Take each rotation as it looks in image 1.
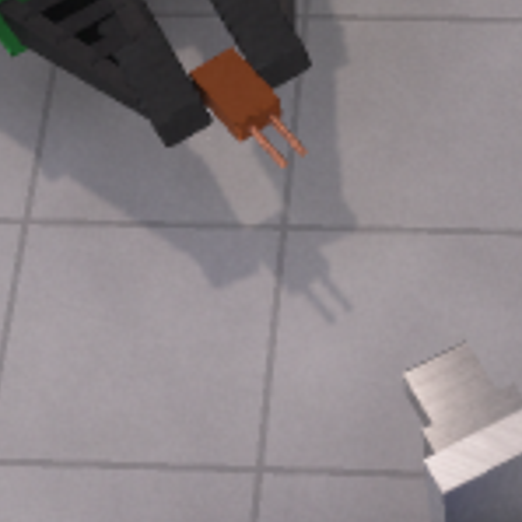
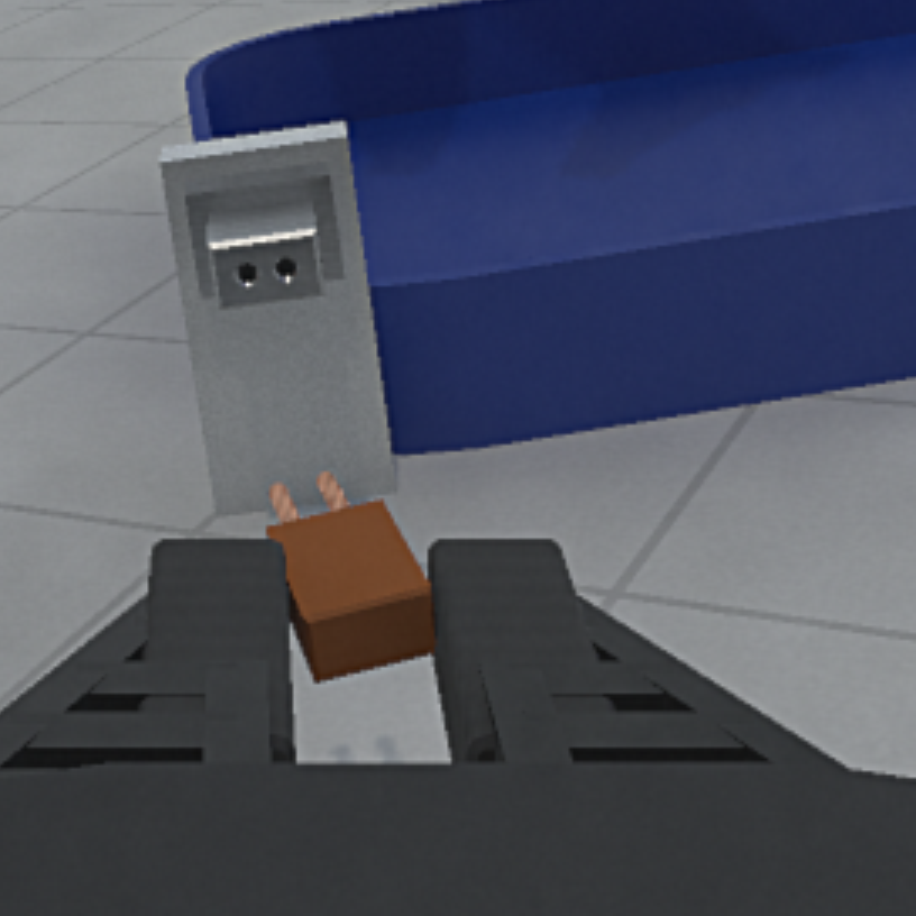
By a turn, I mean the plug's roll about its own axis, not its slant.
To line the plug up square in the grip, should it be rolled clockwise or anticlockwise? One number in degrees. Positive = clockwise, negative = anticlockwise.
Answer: -10
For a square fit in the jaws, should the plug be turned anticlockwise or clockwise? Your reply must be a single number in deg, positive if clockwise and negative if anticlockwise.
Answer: -10
